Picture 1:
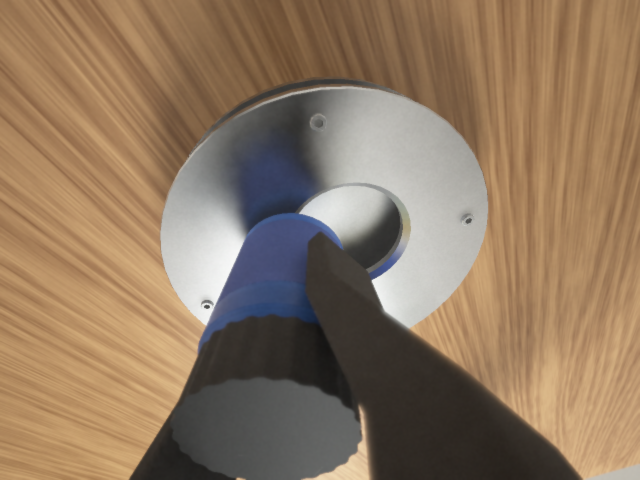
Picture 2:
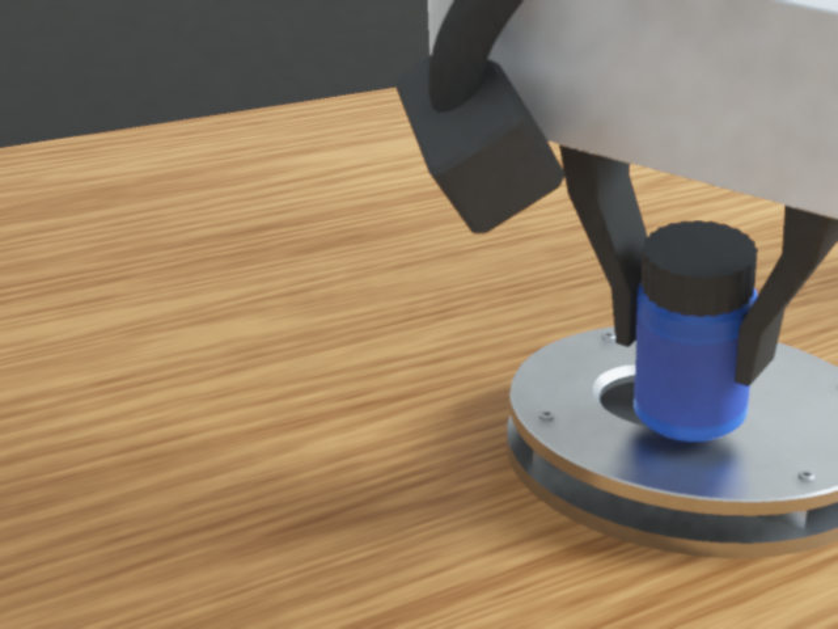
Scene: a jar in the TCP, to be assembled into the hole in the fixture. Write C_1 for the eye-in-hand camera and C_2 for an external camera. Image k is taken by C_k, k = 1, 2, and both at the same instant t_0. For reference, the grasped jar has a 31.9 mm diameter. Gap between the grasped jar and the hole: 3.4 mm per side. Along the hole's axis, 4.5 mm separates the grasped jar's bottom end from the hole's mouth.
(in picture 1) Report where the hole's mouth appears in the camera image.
(348, 241)
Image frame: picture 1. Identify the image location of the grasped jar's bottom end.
(293, 256)
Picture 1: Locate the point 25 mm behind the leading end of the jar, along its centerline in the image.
(285, 312)
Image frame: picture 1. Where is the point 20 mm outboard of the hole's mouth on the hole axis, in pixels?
(363, 283)
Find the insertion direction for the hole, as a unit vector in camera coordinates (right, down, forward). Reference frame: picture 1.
[-0.13, -0.58, 0.80]
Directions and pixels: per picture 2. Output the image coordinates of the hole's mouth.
(665, 396)
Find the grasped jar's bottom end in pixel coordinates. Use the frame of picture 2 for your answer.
(690, 411)
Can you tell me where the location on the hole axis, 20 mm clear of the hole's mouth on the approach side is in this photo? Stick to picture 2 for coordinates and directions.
(673, 334)
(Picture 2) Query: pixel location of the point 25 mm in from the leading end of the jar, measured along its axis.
(694, 338)
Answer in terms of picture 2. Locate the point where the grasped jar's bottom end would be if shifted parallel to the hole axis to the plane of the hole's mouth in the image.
(688, 426)
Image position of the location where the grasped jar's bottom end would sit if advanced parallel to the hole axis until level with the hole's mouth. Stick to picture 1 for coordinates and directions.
(292, 247)
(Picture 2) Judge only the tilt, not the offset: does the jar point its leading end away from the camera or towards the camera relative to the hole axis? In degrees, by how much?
9° away
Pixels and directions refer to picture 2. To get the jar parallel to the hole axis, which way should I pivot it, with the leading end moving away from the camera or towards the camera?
towards
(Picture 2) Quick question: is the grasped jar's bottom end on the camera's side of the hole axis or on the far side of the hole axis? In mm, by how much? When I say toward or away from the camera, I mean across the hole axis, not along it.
17.0 mm to the camera's side
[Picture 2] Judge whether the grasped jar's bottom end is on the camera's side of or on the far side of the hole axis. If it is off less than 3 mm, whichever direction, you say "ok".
camera's side
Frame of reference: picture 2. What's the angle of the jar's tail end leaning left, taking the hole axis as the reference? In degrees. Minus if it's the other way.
+3
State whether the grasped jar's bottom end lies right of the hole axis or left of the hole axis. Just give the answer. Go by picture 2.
right
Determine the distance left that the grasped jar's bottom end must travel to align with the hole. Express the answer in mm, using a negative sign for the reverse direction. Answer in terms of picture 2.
+7.5
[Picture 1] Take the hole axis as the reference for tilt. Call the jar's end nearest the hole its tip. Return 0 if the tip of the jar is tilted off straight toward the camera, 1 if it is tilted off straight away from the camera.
1
